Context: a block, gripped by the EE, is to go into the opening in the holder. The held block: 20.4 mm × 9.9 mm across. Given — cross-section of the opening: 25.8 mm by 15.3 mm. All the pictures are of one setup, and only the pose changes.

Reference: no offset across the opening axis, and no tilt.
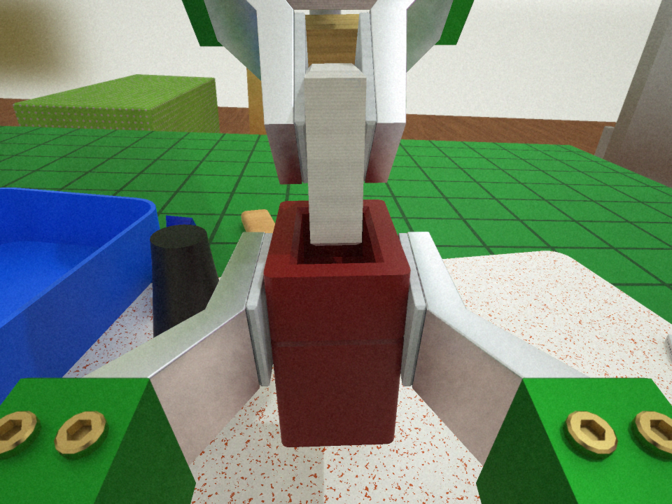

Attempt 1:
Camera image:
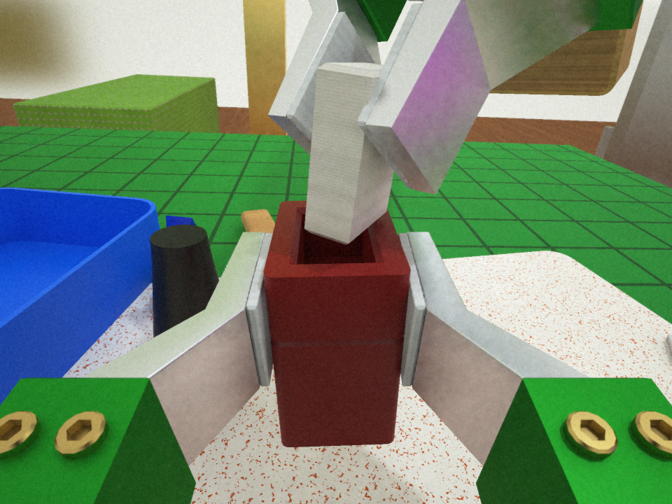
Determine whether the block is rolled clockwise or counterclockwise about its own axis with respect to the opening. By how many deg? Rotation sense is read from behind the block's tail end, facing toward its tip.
Clockwise, 29 degrees
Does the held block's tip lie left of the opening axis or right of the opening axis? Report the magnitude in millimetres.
Right, 2.9 mm
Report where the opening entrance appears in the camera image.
[334, 231]
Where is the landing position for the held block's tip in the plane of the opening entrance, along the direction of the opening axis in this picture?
[347, 230]
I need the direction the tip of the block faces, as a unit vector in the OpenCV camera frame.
[-0.11, 0.87, 0.47]

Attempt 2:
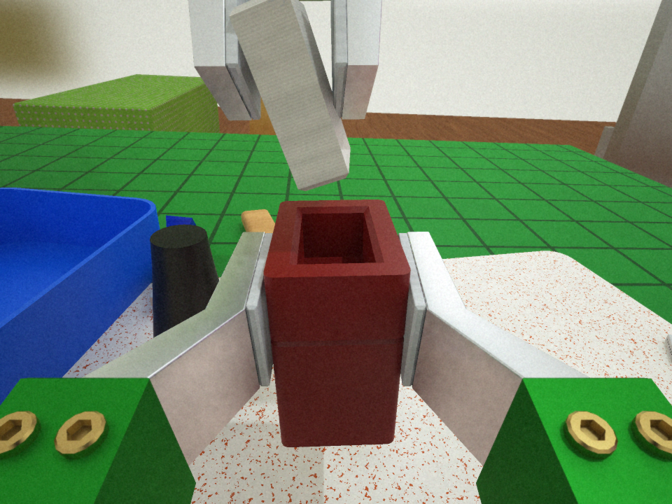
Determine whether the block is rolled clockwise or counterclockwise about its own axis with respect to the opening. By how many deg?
Clockwise, 4 degrees
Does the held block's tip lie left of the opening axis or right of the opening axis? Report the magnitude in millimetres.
Left, 1.2 mm
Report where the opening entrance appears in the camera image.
[334, 231]
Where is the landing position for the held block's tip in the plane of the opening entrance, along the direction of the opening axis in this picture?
[329, 227]
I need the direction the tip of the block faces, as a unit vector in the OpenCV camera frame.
[0.33, 0.85, 0.42]

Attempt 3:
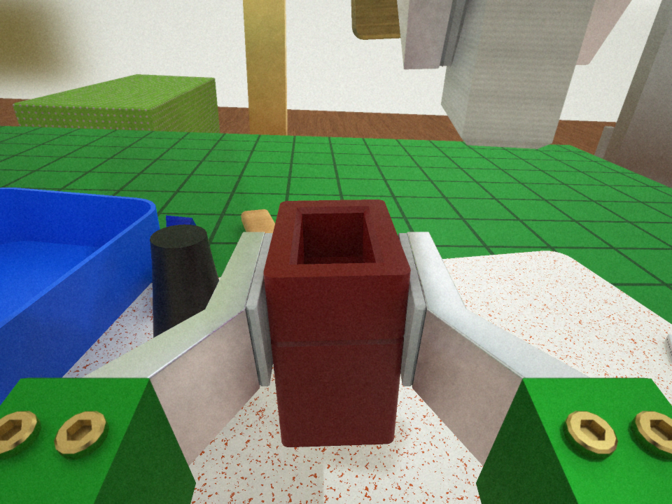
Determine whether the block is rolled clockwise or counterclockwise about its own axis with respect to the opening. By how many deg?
Clockwise, 8 degrees
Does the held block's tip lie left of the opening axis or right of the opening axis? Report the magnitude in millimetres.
Right, 23.8 mm
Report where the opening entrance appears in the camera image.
[334, 231]
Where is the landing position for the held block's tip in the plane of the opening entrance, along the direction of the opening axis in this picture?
[457, 289]
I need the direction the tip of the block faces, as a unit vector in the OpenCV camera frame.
[-0.02, 0.86, 0.51]

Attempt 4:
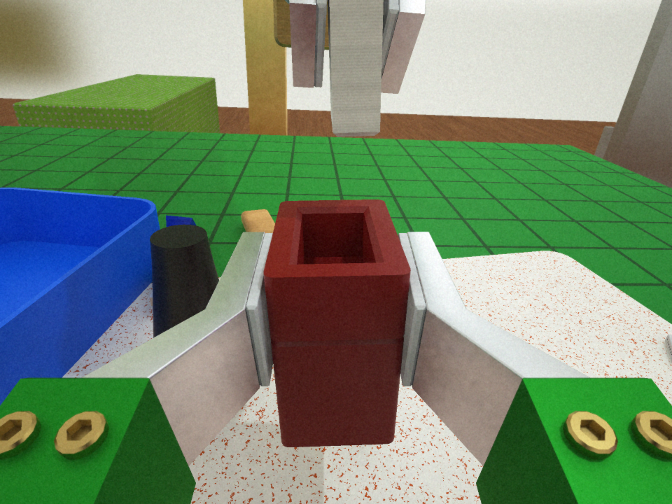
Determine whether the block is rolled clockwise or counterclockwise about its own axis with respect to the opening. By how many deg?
0 degrees
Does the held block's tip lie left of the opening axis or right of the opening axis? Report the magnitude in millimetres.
Right, 4.1 mm
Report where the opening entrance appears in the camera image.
[334, 231]
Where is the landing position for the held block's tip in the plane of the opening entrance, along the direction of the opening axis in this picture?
[352, 201]
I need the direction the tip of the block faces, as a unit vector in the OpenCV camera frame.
[0.03, 0.88, 0.48]

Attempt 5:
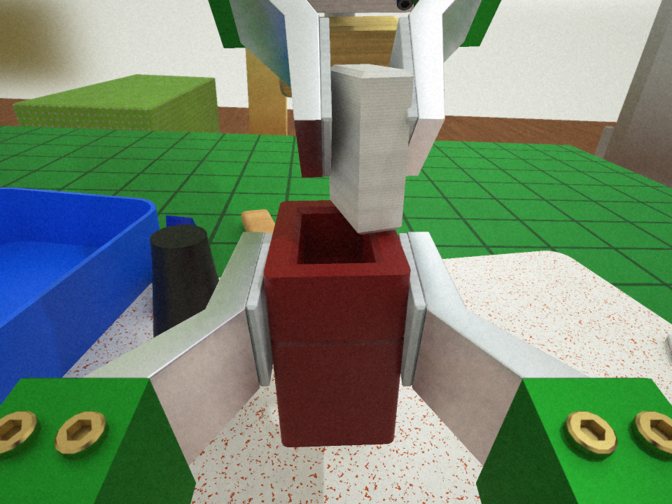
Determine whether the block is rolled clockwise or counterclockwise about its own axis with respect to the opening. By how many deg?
Counterclockwise, 15 degrees
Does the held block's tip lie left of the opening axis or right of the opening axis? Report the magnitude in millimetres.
Right, 6.3 mm
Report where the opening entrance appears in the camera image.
[334, 231]
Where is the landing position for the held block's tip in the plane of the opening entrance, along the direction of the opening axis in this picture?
[362, 218]
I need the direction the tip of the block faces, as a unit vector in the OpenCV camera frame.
[0.00, 0.88, 0.48]

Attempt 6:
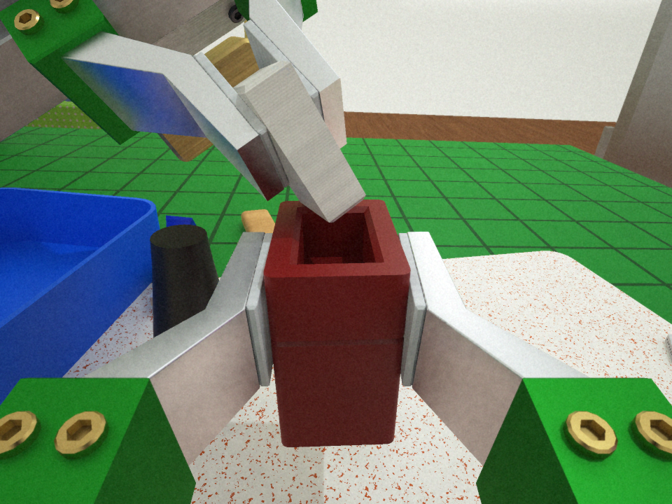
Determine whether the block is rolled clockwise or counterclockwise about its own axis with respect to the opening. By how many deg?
Counterclockwise, 22 degrees
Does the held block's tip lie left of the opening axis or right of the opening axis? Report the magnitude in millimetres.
Left, 0.4 mm
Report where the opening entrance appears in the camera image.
[334, 231]
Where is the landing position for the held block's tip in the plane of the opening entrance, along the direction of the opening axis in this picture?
[332, 215]
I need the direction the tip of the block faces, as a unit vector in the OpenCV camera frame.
[0.49, 0.73, 0.47]

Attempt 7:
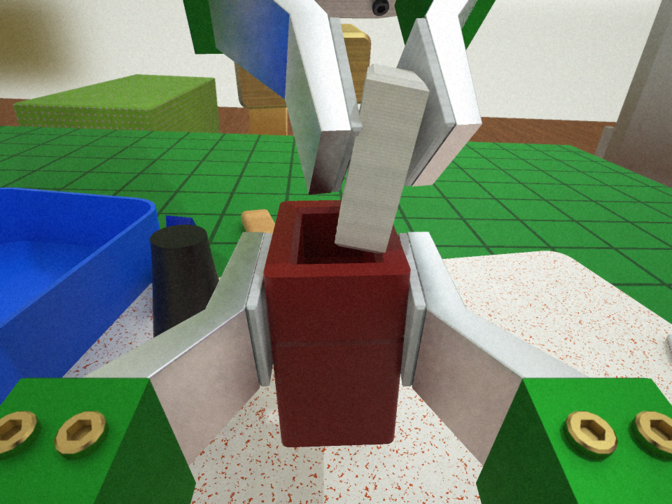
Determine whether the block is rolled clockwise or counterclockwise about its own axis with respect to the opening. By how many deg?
Clockwise, 6 degrees
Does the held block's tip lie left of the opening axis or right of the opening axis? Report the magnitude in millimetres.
Right, 5.5 mm
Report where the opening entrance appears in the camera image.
[334, 231]
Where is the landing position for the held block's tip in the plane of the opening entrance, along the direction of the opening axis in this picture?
[359, 233]
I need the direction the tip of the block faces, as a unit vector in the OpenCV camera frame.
[-0.17, 0.85, 0.49]
